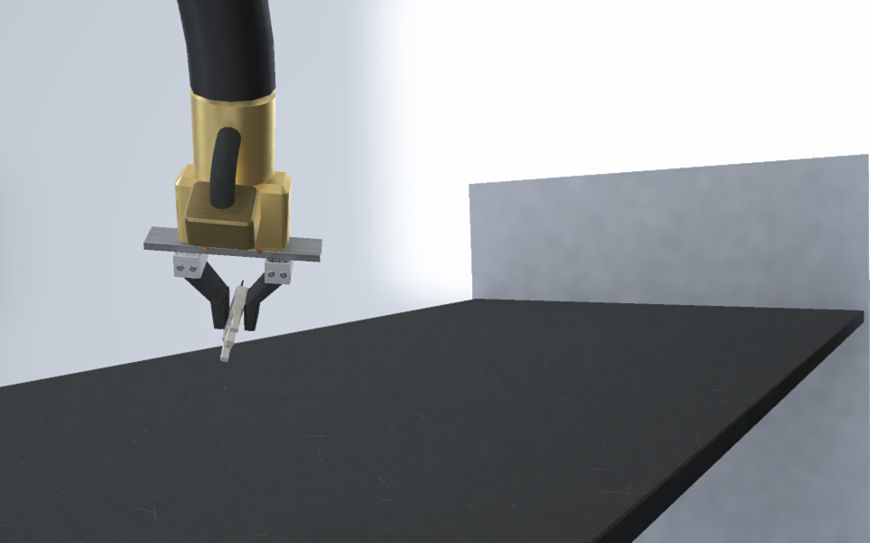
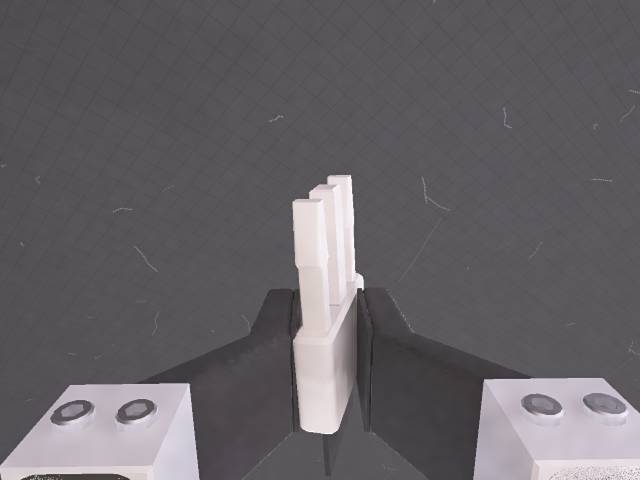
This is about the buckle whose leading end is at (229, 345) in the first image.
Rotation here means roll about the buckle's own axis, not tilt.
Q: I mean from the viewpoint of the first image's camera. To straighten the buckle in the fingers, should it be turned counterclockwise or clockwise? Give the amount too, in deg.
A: 16° counterclockwise
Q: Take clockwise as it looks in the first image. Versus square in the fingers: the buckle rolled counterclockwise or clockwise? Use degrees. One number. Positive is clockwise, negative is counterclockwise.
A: 16
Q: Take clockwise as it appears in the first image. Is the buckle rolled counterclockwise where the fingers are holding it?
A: No
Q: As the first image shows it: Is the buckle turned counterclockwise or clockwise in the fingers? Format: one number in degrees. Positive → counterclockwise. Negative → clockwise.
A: -16
